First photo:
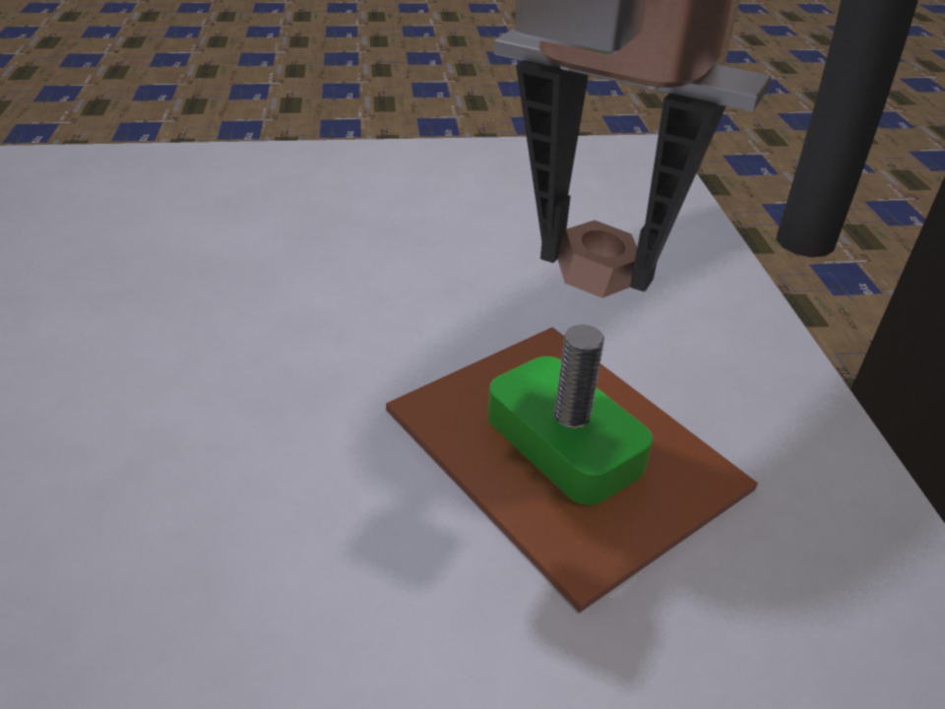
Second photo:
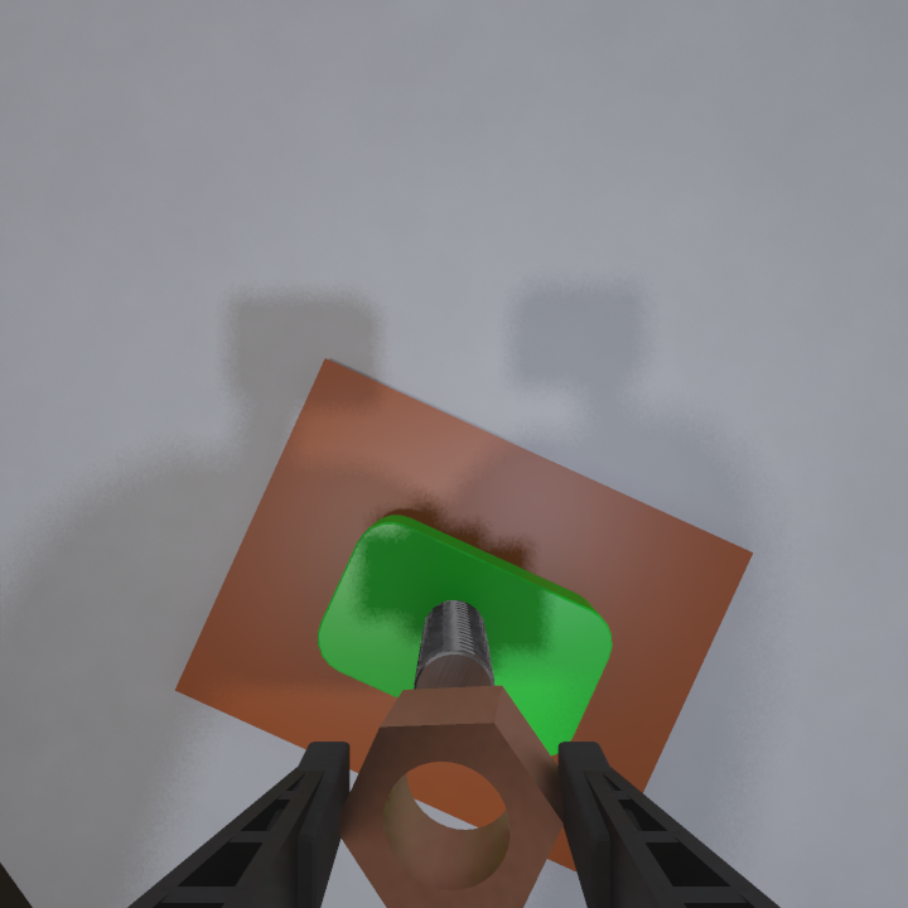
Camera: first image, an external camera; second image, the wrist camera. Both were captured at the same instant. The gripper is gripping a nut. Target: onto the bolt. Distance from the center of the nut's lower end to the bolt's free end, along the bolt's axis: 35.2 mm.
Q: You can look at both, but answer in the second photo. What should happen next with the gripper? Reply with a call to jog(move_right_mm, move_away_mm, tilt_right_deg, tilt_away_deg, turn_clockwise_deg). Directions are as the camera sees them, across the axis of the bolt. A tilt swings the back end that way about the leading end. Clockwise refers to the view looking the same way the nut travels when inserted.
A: jog(-1.2, -2.1, 9, 0, 0)
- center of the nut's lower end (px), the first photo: [593, 272]
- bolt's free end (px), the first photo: [584, 335]
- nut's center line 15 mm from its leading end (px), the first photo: [602, 247]
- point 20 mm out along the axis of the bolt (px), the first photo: [590, 302]
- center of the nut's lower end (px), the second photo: [460, 774]
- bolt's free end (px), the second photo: [454, 692]
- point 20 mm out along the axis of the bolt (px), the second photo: [454, 728]
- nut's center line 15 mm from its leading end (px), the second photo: [447, 818]
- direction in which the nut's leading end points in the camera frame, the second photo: [0.15, -0.01, 0.99]
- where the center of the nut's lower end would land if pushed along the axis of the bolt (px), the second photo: [459, 701]
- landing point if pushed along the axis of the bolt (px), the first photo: [584, 332]

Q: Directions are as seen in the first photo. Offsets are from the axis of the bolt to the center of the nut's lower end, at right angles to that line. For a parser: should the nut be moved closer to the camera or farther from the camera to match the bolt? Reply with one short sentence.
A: It should be moved closer to the camera.

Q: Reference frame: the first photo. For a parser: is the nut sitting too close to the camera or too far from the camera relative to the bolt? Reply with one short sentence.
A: It is too far from the camera.

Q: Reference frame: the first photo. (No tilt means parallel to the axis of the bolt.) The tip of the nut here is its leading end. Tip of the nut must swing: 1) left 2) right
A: 2

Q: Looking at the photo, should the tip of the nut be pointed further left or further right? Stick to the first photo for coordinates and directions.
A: It should be pointed further right.

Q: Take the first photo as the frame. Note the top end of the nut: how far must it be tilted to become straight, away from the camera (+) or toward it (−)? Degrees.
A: 3°

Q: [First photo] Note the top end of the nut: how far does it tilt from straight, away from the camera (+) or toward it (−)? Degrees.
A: -3°
